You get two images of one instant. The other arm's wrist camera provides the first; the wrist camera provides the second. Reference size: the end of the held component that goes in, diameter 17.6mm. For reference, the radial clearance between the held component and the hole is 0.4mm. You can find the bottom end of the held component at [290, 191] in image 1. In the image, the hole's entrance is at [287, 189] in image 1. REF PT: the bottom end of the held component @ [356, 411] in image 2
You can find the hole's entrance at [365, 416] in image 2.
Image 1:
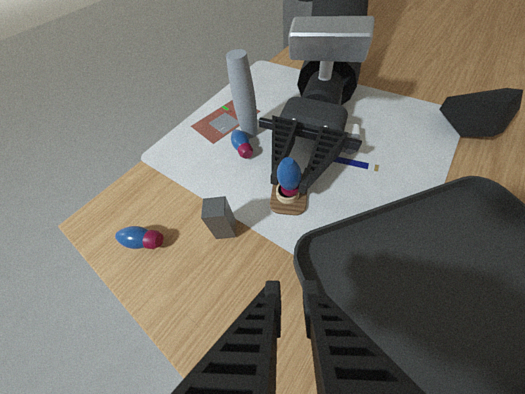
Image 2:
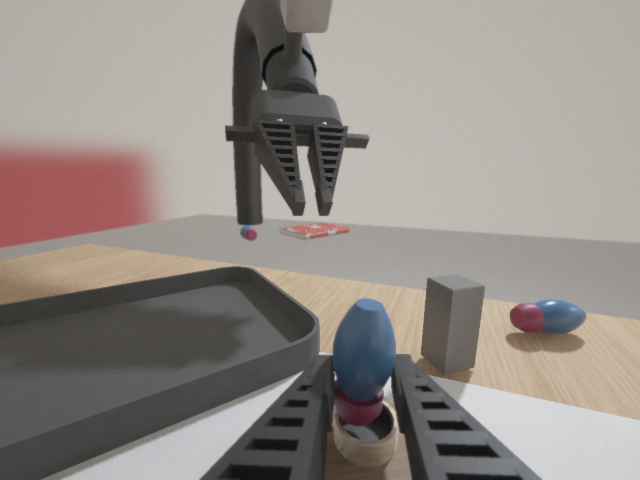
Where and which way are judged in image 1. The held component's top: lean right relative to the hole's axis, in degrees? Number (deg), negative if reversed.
-4

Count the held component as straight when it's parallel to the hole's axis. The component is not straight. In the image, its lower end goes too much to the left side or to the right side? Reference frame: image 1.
right

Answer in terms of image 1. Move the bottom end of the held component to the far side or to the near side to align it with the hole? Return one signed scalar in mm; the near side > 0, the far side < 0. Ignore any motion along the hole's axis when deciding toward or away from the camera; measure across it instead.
-2.2

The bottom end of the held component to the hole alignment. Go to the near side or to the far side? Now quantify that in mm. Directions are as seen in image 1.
Far side, 2.2 mm

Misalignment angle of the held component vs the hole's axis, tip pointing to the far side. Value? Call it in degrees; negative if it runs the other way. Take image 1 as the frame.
-1
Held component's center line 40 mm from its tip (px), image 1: [287, 163]
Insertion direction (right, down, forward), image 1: [0.09, 0.54, 0.84]
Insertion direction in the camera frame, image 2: [0.00, 0.97, 0.23]
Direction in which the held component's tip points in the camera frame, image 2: [-0.08, 0.97, 0.23]
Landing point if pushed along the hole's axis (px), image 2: [356, 413]
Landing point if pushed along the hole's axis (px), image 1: [290, 191]
